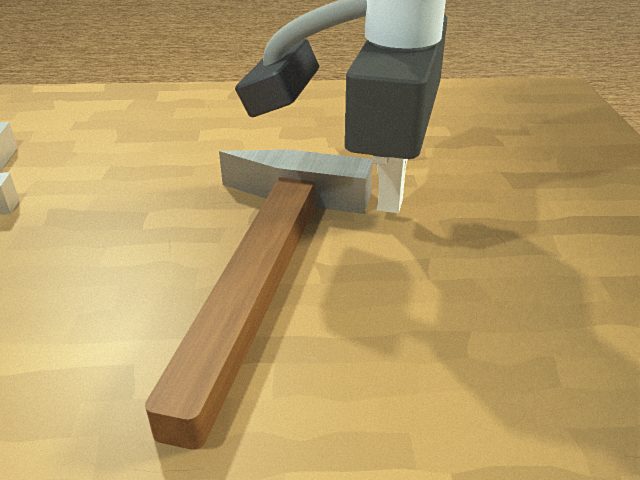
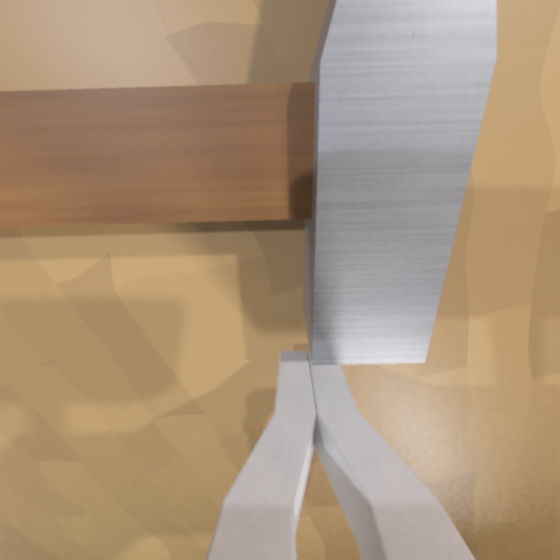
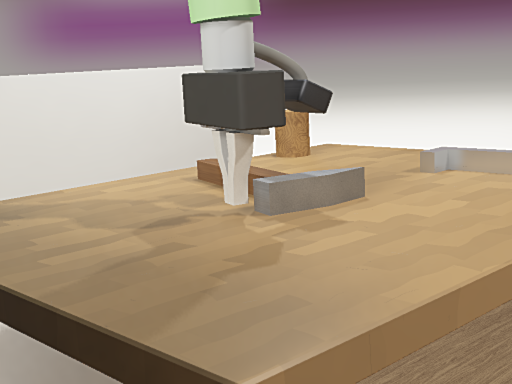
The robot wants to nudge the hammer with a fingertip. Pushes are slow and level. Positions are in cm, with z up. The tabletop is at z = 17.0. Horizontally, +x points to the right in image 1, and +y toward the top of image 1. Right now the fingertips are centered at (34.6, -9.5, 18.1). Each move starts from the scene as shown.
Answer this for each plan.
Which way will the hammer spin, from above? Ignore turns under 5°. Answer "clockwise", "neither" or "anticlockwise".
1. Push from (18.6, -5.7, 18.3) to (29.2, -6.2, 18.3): clockwise
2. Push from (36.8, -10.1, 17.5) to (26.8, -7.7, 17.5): neither
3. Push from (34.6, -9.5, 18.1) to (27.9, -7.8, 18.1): neither
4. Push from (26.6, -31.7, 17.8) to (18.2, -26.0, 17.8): clockwise
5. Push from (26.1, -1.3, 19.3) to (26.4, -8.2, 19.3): anticlockwise
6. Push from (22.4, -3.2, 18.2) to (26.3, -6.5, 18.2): anticlockwise
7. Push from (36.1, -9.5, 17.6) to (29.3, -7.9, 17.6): neither
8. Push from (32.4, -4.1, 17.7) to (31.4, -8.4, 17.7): clockwise
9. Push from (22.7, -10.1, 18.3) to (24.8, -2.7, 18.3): clockwise
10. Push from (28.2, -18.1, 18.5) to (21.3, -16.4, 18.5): clockwise
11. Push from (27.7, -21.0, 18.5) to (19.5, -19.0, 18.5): clockwise
